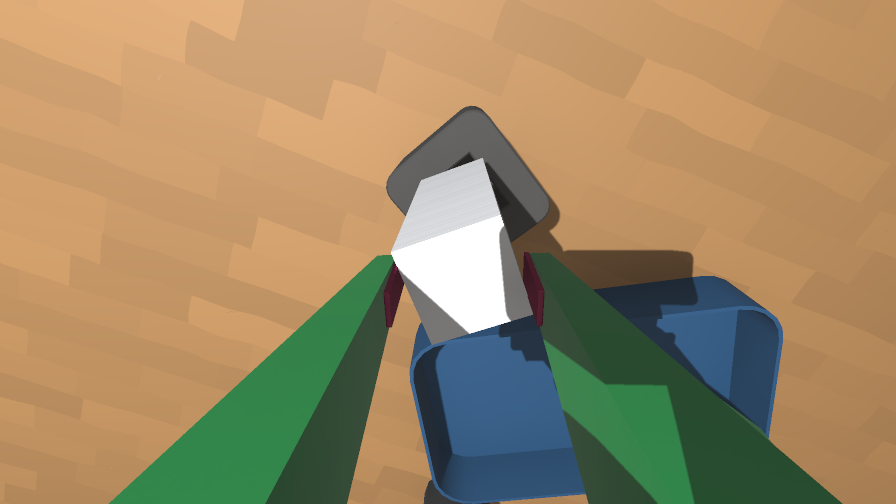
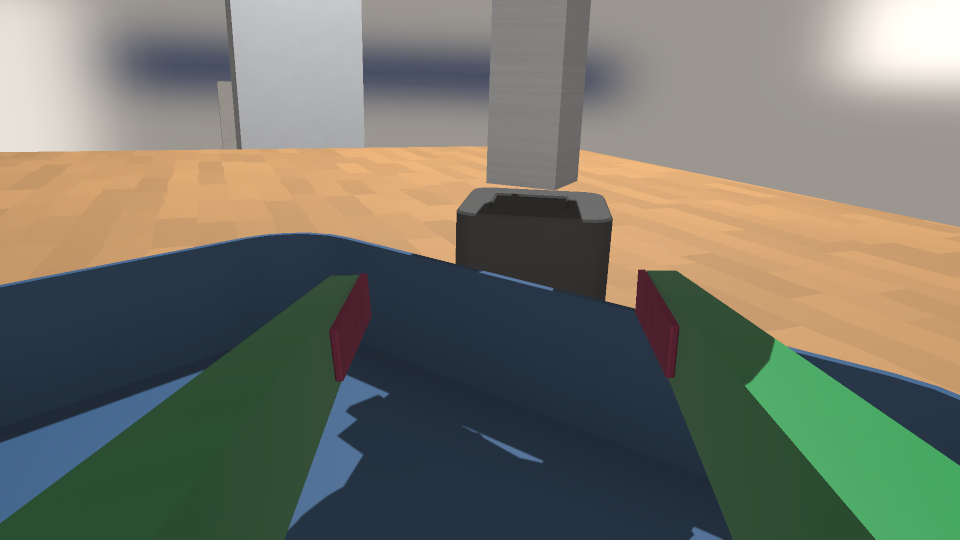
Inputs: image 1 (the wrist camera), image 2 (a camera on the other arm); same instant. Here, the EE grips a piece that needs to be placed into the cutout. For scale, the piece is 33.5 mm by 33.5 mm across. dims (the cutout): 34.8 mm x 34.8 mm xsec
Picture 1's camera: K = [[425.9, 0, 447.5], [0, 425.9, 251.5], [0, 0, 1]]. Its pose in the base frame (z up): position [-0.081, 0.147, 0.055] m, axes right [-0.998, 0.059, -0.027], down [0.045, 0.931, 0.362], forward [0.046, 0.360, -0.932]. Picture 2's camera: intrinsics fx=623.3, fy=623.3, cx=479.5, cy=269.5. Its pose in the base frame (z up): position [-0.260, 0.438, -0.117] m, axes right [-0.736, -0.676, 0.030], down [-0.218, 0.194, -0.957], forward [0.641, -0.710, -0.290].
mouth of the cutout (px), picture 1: (464, 199)
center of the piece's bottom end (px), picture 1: (462, 199)
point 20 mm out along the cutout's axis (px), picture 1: (464, 209)
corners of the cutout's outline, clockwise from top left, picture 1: (419, 194), (469, 153), (508, 204), (459, 241)
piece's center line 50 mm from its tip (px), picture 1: (463, 229)
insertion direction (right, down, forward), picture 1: [0.03, -0.36, 0.93]
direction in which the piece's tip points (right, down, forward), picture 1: [0.03, -0.36, 0.93]
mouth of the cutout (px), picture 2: (530, 201)
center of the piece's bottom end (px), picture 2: (533, 182)
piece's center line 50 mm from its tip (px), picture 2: (539, 71)
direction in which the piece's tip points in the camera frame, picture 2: [-0.03, 0.96, 0.29]
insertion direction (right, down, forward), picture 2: [-0.03, 0.96, 0.29]
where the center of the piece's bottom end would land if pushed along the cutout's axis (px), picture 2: (531, 200)
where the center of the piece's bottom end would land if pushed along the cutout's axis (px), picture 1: (462, 195)

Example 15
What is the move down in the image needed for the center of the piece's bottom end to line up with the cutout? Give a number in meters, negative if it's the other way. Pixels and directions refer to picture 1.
0.0023

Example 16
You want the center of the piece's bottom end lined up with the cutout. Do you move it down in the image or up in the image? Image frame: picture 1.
down

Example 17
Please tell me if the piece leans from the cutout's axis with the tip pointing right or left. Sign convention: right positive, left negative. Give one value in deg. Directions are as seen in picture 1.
0

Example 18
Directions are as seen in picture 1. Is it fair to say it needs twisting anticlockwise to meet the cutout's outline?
Yes

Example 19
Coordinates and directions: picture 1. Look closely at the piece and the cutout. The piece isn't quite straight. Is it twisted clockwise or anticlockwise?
clockwise

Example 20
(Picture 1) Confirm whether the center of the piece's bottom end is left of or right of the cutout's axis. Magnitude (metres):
left, 0.0009 m

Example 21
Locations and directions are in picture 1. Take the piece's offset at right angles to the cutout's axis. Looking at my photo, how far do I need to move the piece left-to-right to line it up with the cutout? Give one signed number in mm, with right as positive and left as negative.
+0.9 mm

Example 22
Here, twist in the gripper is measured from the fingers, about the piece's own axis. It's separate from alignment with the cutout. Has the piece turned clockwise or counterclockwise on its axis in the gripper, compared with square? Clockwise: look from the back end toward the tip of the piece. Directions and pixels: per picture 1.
counterclockwise

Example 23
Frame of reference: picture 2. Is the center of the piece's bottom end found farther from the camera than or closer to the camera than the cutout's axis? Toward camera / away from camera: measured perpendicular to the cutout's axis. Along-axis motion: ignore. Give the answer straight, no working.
farther
